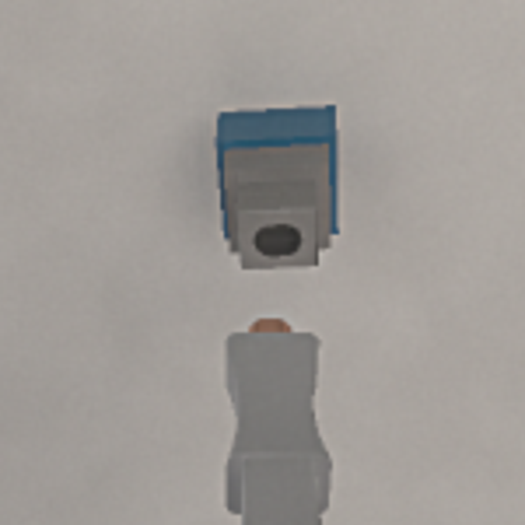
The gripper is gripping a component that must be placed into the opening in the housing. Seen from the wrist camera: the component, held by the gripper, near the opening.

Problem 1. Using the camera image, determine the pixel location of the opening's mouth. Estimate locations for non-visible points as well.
(278, 240)
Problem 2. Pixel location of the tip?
(270, 331)
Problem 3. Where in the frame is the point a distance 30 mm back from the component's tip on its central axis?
(277, 471)
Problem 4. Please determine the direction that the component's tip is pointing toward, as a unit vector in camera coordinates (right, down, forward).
[0.00, -0.70, 0.72]
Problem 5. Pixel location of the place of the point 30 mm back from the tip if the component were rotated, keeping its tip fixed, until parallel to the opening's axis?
(267, 470)
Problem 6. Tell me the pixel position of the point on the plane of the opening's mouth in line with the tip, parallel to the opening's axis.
(271, 277)
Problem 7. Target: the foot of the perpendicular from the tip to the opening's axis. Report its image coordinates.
(277, 293)
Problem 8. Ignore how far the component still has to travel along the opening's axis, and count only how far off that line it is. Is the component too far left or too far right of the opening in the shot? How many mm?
Left, 0.9 mm
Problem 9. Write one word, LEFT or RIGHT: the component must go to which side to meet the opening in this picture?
RIGHT
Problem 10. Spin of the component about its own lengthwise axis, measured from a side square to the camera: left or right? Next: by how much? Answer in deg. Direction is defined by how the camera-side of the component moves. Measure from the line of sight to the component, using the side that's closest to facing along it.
right, 4°
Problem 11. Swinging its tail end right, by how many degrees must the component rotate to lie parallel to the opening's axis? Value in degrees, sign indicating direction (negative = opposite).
-2
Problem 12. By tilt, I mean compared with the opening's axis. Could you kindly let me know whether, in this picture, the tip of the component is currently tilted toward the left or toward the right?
The tip is tilted toward the left.
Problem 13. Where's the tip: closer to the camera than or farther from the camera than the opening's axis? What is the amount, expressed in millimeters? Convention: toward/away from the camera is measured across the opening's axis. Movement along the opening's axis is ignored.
farther, 5.8 mm
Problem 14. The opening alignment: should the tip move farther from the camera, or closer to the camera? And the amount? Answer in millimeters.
closer, 5.8 mm
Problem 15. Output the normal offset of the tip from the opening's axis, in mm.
5.9 mm
